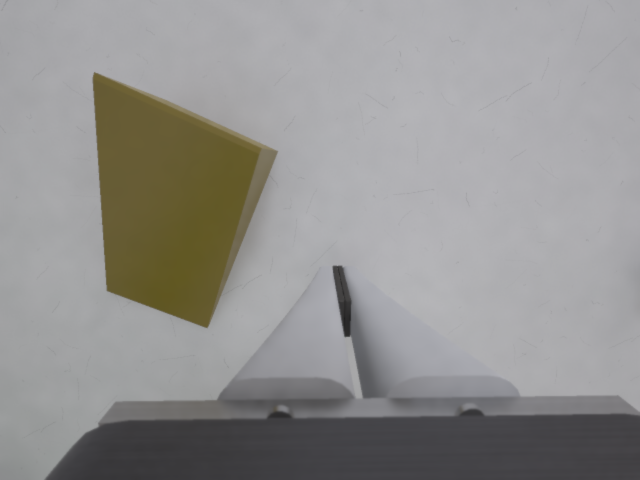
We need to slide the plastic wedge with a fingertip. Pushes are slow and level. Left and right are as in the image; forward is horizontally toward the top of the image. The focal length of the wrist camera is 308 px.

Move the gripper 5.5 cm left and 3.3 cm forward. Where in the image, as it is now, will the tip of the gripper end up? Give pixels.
(216, 212)

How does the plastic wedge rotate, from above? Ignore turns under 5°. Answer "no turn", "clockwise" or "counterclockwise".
no turn

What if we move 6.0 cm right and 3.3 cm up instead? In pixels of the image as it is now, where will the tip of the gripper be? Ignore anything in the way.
(500, 311)

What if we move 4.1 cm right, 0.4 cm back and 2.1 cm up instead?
(439, 308)

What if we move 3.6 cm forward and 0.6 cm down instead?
(337, 203)
